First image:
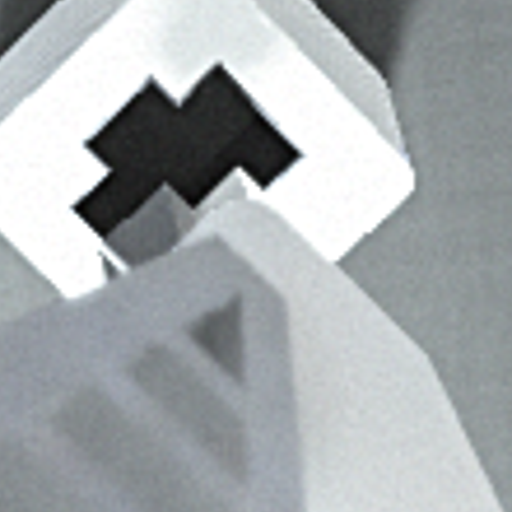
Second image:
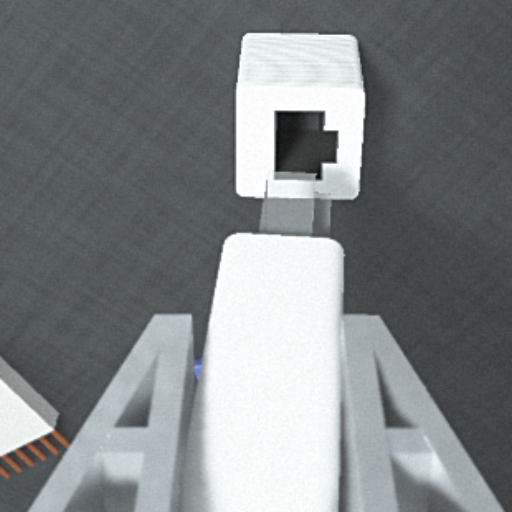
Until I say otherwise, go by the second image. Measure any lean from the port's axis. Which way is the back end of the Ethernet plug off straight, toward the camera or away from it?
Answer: Away from the camera, by 3.4°.
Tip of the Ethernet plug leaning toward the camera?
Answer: Yes
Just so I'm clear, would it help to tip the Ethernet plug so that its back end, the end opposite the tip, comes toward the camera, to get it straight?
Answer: Yes
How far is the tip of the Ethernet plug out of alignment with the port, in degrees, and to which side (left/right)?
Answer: 3.5 degrees, right
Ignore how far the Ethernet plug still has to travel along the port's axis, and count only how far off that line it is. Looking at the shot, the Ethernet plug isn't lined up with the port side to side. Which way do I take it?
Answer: Right
